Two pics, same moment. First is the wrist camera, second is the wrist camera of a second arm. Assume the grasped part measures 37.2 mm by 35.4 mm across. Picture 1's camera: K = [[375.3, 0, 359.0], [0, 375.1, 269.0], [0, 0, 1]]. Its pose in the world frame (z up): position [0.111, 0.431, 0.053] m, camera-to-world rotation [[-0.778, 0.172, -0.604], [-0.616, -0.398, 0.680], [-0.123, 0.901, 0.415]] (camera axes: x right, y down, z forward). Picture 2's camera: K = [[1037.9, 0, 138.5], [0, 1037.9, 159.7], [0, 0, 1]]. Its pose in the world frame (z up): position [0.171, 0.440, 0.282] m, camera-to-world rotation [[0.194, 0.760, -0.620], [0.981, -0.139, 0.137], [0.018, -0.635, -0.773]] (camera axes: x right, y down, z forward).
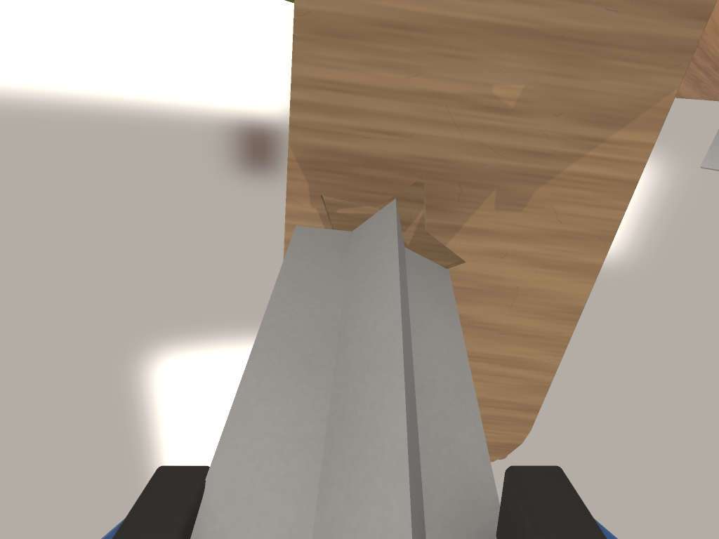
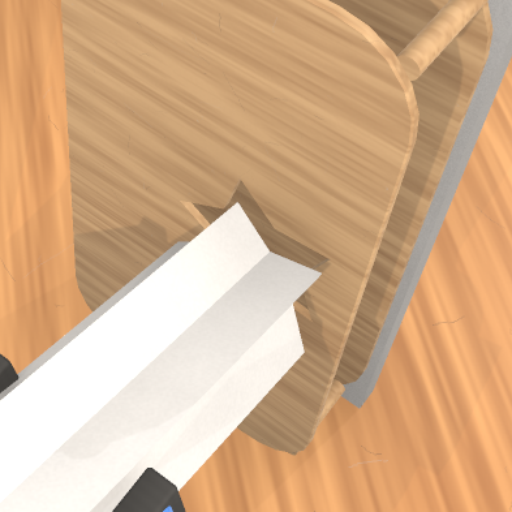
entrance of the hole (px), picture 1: (384, 252)
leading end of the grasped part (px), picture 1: (366, 268)
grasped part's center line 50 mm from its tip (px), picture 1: (352, 494)
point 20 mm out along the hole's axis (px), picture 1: (387, 287)
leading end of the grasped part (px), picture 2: (250, 280)
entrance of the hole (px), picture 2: (255, 249)
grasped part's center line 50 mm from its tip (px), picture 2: (107, 415)
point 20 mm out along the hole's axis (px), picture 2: (201, 308)
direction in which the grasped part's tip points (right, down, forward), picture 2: [0.61, -0.43, 0.67]
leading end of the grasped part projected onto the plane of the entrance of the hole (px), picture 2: (271, 256)
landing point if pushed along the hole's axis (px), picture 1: (366, 254)
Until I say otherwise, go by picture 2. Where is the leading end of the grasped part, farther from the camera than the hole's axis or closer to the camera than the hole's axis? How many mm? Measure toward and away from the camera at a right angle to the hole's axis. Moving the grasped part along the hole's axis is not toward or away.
closer, 2.6 mm
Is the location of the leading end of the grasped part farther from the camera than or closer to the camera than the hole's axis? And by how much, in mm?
closer, 2.6 mm
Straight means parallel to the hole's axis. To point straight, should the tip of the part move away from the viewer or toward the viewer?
toward
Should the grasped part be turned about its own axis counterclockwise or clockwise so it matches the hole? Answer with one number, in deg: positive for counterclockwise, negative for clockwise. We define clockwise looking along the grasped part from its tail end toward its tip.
-7
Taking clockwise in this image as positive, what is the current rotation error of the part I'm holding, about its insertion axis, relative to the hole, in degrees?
-7°
